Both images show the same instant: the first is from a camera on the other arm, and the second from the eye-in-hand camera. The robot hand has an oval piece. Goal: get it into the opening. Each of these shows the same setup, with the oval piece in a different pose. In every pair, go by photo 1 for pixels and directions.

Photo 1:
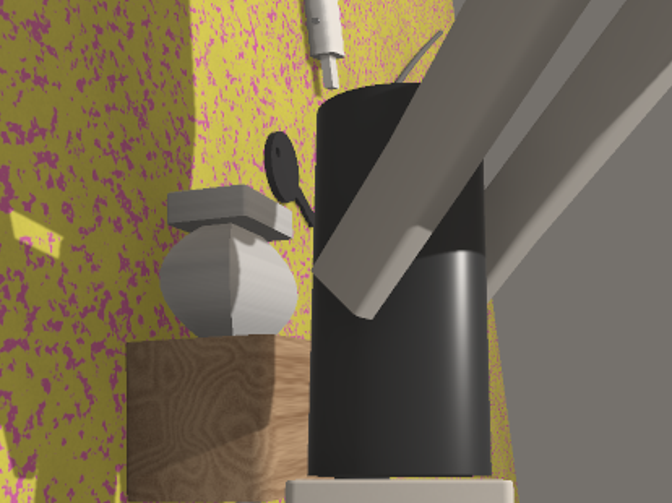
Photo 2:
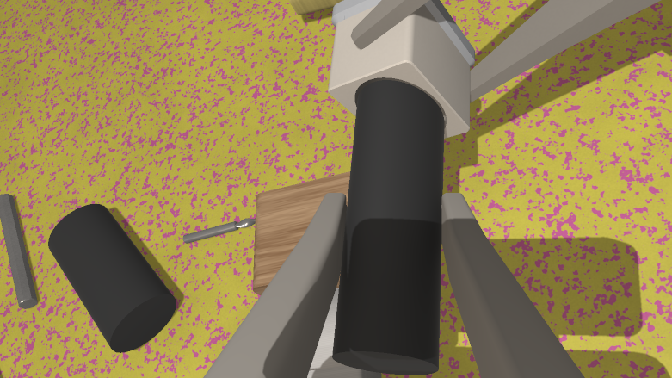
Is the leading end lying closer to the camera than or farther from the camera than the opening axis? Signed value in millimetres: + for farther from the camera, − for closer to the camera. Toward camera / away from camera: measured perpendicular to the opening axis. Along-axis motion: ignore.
0.0
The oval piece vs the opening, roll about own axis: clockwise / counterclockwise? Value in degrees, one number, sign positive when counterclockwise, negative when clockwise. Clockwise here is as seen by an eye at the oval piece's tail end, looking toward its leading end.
-7
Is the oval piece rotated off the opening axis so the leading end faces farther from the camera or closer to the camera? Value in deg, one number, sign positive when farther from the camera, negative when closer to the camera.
0
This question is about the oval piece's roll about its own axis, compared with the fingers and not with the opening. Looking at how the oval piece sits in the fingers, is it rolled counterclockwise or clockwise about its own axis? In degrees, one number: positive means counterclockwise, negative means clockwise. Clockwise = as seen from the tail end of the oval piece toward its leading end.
26
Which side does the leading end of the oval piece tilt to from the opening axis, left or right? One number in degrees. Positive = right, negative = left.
0

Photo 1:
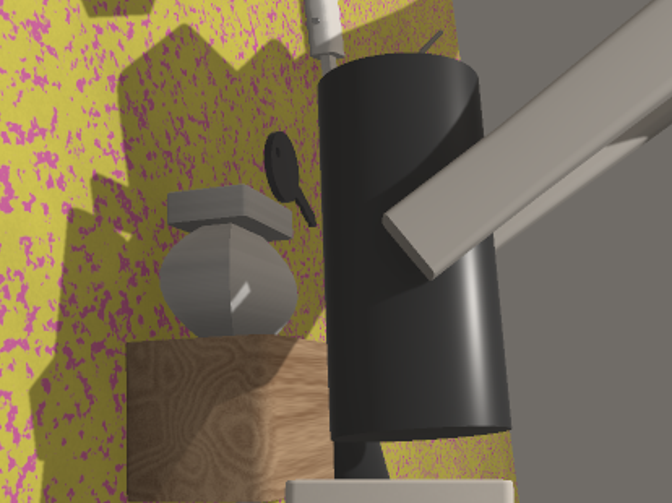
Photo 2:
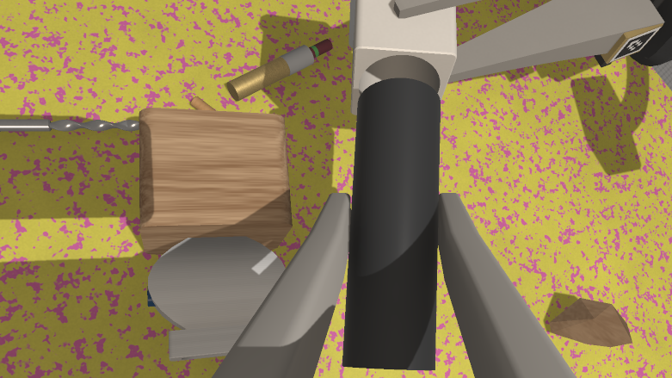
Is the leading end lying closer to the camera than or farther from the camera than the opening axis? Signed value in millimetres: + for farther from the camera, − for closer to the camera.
0.5
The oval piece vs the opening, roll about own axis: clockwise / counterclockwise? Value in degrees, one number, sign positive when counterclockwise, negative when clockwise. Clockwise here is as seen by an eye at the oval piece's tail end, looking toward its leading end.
0
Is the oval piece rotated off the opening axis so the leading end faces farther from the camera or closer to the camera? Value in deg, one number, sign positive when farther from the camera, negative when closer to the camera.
-1
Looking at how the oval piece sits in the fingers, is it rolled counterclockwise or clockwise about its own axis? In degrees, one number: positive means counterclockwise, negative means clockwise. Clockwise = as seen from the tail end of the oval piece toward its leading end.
-6
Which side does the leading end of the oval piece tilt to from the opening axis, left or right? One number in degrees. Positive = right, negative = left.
3

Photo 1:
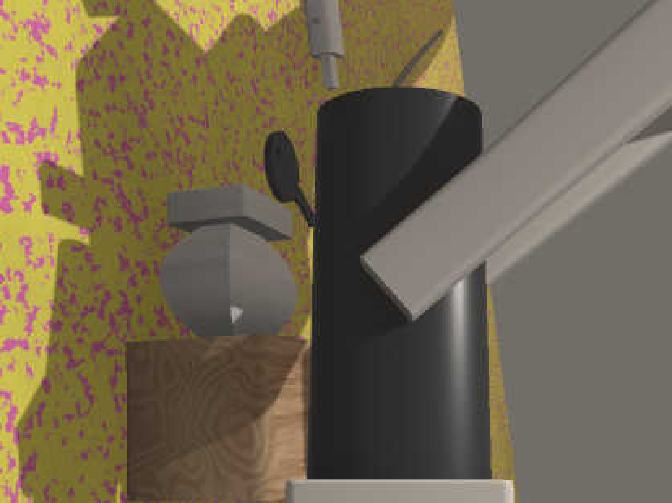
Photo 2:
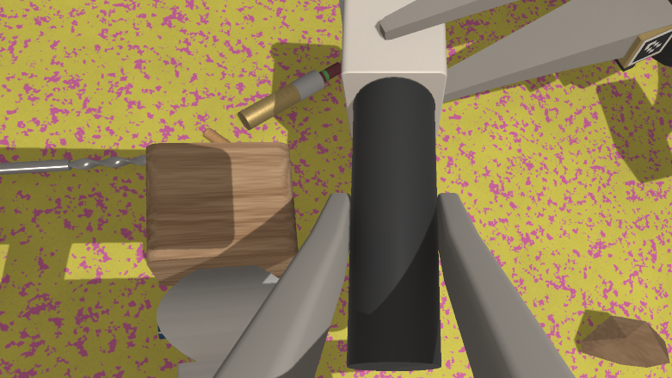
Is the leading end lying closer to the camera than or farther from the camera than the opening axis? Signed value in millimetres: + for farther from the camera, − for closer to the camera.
0.0
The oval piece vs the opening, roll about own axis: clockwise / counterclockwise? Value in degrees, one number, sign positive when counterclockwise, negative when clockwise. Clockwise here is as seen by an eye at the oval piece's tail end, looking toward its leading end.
0
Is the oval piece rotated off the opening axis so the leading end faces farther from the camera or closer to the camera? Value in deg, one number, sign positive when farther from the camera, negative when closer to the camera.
0
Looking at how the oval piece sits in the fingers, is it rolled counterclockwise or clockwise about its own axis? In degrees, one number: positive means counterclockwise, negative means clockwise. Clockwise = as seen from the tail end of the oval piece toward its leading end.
0
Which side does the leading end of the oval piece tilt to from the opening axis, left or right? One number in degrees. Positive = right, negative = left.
0

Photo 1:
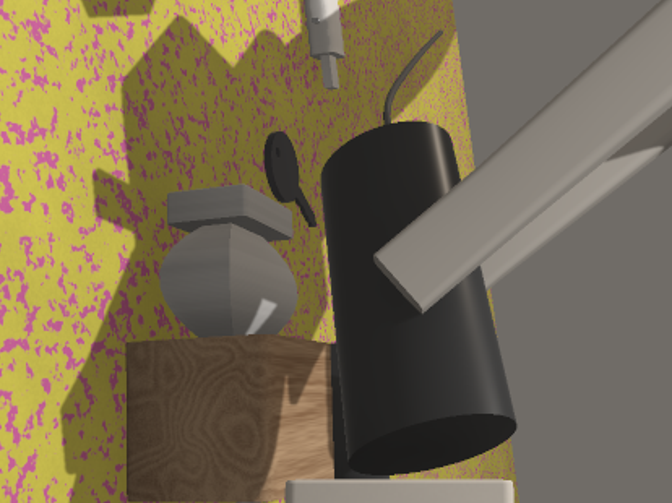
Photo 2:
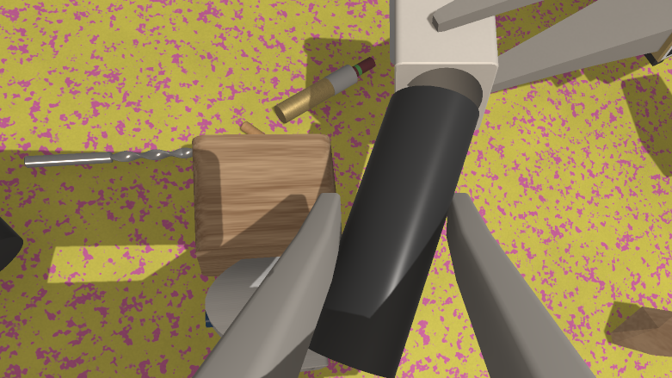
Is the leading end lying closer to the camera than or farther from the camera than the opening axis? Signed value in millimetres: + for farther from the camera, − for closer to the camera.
3.2
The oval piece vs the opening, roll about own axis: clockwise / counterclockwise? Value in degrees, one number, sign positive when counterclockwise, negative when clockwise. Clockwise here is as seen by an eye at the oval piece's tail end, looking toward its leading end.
-27
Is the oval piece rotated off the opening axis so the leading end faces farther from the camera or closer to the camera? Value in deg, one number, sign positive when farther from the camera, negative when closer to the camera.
-18
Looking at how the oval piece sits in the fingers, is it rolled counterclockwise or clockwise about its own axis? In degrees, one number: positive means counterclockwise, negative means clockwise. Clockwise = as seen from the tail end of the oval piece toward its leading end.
-25
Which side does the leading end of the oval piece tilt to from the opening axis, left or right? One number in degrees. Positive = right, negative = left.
8

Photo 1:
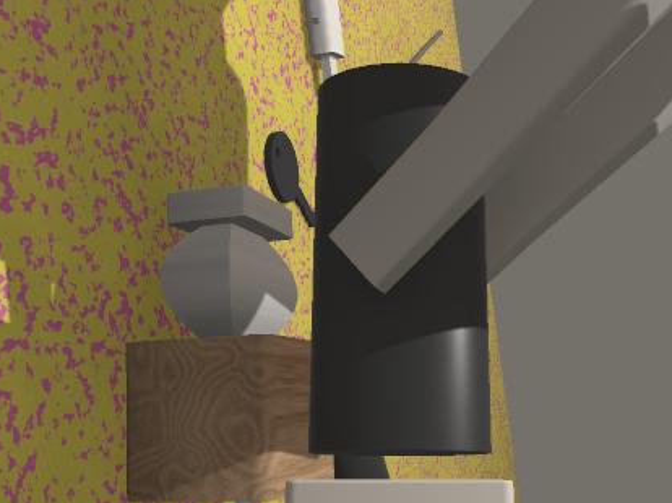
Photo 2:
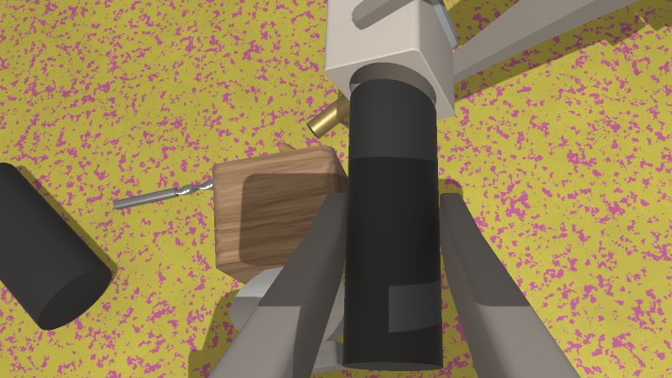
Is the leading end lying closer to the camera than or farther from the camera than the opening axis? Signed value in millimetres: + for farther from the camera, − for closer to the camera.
-0.1
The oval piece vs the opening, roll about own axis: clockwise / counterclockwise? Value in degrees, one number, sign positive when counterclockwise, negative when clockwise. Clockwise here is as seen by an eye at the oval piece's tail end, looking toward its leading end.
0
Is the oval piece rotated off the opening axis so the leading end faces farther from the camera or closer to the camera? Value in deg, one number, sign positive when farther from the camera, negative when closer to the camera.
0
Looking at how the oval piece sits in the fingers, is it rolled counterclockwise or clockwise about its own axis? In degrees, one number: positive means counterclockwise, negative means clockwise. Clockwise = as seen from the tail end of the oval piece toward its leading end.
21
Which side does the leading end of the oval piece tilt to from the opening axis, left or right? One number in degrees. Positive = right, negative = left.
0

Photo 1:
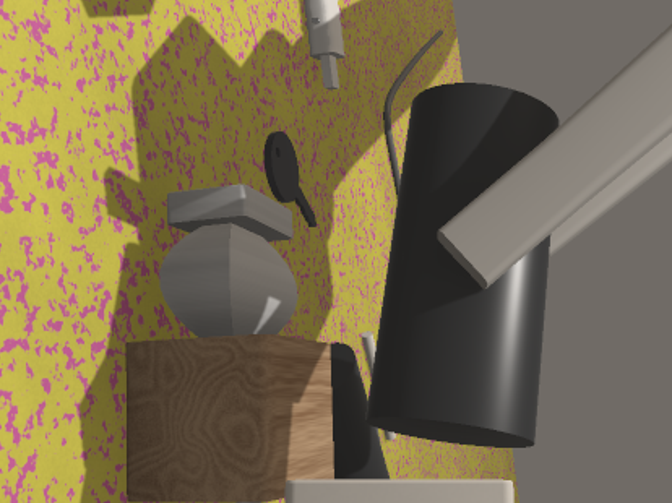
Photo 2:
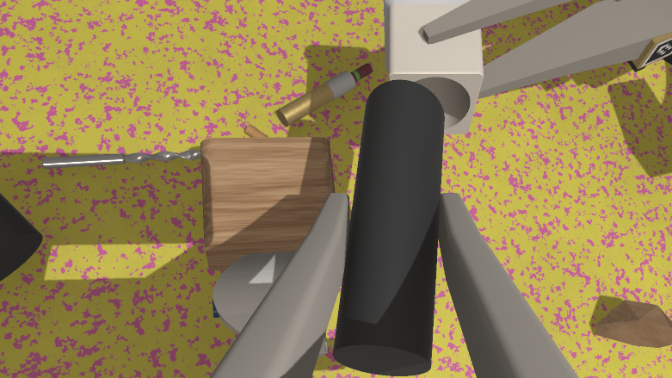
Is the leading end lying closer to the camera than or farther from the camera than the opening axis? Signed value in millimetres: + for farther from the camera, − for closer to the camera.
9.2
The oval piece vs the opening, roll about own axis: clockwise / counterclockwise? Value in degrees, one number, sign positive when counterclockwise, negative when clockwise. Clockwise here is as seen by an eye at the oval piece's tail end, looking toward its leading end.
7
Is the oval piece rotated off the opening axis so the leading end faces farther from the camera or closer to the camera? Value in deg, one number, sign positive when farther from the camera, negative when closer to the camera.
-5
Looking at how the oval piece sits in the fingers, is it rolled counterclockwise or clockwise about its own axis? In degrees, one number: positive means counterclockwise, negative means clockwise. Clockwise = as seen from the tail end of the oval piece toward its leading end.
6
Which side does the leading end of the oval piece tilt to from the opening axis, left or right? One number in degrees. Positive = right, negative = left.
-7
